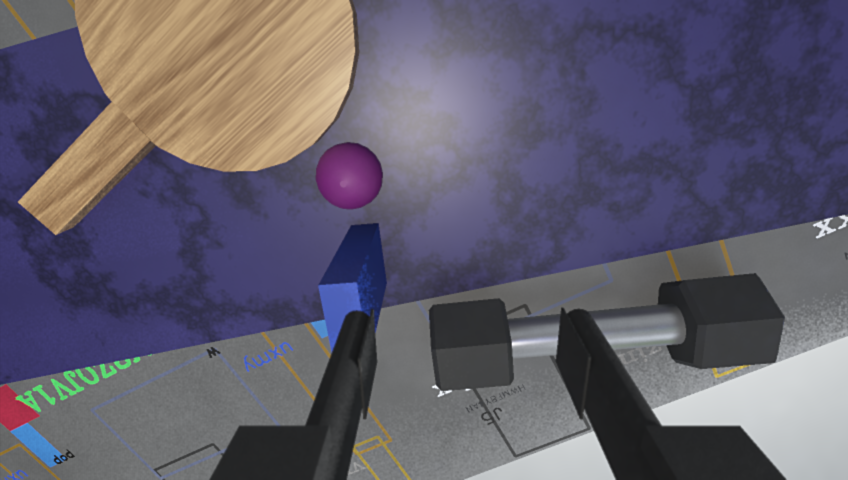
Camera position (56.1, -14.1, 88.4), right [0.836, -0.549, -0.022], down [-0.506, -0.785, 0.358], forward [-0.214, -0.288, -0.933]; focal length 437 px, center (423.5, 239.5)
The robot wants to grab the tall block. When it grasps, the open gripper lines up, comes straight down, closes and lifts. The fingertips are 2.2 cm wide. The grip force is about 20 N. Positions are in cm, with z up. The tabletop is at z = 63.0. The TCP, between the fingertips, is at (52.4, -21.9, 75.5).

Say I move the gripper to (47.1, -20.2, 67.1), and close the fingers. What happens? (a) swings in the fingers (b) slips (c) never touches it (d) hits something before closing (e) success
e

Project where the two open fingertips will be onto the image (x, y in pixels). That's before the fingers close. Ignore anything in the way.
(297, 272) and (413, 271)

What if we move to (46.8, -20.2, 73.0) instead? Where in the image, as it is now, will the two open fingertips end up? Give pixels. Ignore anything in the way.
(251, 335) and (402, 334)

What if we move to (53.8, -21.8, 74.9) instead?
(409, 308) and (589, 306)

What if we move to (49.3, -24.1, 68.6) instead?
(368, 320) and (489, 320)

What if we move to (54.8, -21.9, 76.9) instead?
(432, 327) and (641, 326)
